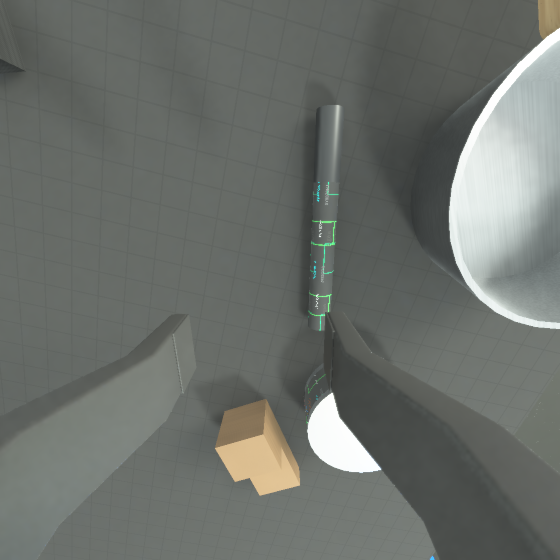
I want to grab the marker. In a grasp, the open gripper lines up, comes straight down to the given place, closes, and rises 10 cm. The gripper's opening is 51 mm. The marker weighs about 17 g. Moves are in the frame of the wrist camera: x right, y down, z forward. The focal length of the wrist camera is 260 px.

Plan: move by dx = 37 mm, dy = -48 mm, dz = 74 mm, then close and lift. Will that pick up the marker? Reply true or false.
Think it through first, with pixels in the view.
Open fingertips: (285, 244) and (361, 242)
Their height above the table: 8 mm
Way in: clear.
The fingers overlap it by 8 mm from their tips.
Width at the pads: 16 mm
Once gripped, the pads press on it about 5° from head-on.
Weight: about 17 g
Center of mass: (323, 230), 9 mm horizontally from the middle of where it's gripped
The pads can hold that.
Answer: true
